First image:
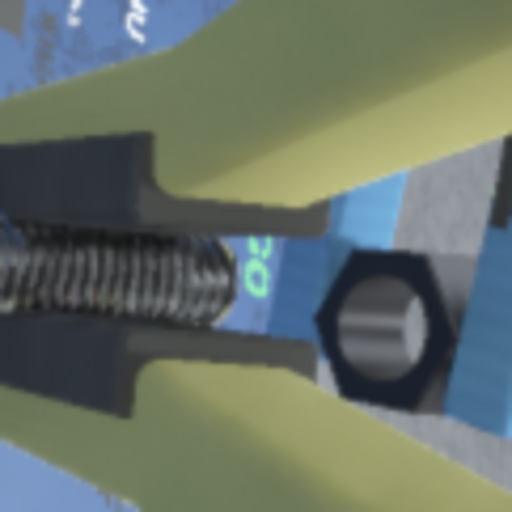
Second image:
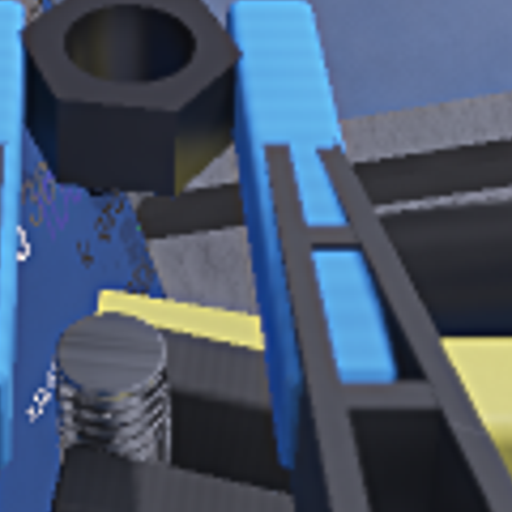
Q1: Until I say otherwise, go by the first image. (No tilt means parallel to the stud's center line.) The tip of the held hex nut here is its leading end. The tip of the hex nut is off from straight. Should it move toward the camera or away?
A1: toward
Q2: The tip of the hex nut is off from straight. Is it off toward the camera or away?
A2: away
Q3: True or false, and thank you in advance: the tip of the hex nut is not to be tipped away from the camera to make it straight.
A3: True
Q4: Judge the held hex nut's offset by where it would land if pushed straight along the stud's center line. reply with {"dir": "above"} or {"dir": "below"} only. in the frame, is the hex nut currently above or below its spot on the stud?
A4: {"dir": "below"}
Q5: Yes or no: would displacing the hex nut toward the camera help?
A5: No
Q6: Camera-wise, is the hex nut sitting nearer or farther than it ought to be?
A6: nearer
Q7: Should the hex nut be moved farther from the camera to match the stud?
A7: Yes
